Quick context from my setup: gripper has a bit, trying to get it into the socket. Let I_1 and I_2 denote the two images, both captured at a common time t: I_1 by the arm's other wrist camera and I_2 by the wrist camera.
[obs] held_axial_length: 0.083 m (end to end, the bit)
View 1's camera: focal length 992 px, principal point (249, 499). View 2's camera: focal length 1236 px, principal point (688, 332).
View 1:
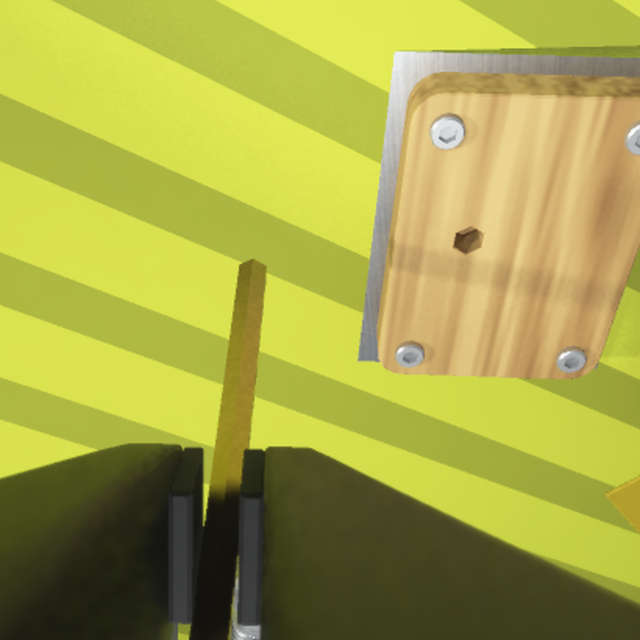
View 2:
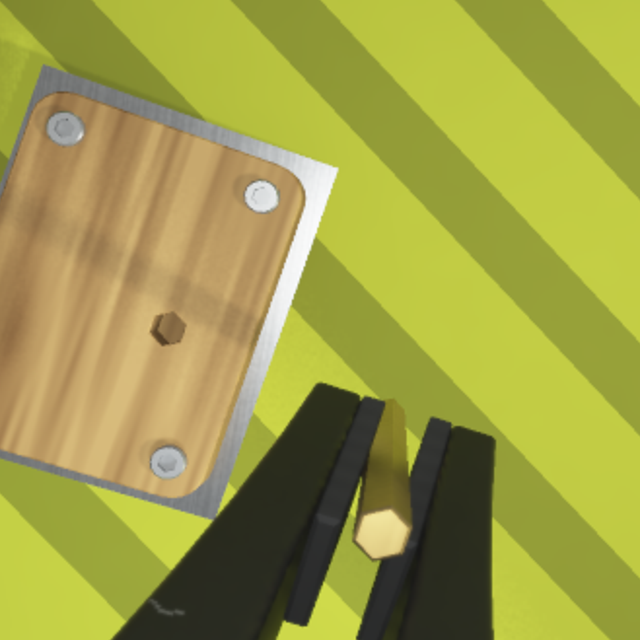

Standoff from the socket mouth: 11.4 mm

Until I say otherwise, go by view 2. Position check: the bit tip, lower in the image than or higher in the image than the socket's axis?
Lower

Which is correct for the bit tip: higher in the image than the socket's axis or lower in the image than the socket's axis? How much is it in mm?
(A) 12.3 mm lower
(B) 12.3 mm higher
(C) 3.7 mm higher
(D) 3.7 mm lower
A
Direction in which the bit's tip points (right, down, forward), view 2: [-0.23, -0.05, 0.97]
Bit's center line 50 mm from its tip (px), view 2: (385, 468)
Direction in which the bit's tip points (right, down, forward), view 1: [0.07, -0.74, 0.67]
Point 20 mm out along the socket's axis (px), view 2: (135, 334)
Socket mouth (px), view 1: (469, 241)
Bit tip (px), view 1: (253, 270)
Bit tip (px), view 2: (388, 413)
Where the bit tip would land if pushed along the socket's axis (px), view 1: (255, 229)

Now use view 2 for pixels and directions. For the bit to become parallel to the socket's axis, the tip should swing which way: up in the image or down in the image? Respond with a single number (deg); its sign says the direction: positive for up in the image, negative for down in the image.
-0.8

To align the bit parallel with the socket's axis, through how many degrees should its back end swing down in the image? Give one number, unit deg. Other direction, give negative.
-0.8
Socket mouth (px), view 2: (167, 328)
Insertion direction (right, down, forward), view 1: [0.03, -0.74, 0.67]
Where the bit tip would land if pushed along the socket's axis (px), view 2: (391, 405)
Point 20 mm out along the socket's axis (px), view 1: (484, 316)
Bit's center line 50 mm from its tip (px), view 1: (224, 510)

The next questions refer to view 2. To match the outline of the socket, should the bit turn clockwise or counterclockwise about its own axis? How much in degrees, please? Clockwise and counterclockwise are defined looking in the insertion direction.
Clockwise, 0.2°

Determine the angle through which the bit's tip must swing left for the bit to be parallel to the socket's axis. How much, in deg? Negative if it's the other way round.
-1.9

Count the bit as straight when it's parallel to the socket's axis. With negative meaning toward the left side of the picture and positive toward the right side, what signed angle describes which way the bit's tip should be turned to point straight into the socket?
+1.9°
